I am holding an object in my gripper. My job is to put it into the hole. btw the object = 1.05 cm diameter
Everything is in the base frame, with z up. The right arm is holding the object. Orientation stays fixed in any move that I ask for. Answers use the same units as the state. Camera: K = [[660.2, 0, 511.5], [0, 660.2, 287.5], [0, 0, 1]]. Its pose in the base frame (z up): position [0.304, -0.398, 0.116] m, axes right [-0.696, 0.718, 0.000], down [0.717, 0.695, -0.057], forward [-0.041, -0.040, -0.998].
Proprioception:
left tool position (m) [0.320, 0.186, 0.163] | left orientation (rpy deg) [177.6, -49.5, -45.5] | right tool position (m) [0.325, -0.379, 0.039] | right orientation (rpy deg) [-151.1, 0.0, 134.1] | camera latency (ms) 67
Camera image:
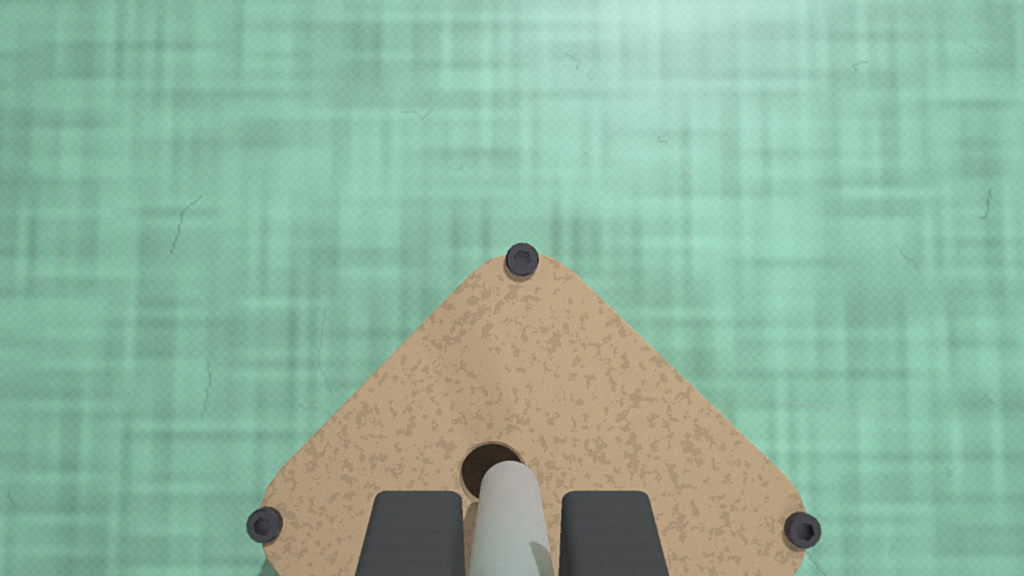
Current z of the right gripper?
0.039
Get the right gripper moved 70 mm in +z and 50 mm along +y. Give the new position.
[0.325, -0.329, 0.109]
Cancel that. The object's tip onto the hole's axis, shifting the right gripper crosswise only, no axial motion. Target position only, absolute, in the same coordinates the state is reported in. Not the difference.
[0.327, -0.382, 0.039]
